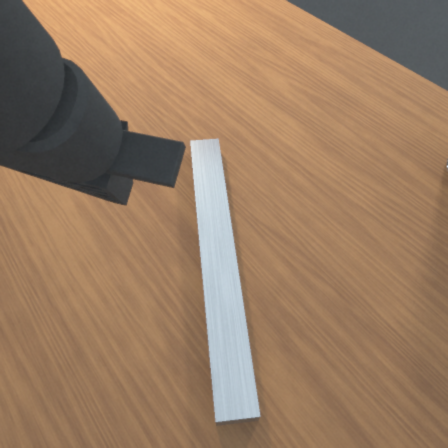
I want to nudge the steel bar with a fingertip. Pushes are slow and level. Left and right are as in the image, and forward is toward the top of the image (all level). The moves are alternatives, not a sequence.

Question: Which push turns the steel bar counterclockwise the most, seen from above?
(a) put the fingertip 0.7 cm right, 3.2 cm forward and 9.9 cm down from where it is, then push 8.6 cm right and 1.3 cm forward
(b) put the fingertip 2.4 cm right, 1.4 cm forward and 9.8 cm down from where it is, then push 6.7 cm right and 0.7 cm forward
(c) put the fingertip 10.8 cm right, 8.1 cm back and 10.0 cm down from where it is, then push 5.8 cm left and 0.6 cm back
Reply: (b)

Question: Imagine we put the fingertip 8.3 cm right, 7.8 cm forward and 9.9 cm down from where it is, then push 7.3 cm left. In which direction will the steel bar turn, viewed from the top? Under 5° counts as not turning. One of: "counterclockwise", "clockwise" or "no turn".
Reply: counterclockwise

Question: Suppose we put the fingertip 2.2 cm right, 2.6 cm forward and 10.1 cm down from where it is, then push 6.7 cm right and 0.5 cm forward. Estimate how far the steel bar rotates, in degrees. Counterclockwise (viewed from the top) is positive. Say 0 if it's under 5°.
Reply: -15

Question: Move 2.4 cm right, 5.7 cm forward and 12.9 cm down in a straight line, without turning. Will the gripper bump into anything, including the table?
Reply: Yes.

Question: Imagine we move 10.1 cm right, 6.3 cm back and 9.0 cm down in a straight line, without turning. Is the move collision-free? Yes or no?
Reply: Yes

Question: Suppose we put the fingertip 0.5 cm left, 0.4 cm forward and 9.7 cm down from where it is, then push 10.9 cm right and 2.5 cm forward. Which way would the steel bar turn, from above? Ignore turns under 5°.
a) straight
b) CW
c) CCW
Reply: c
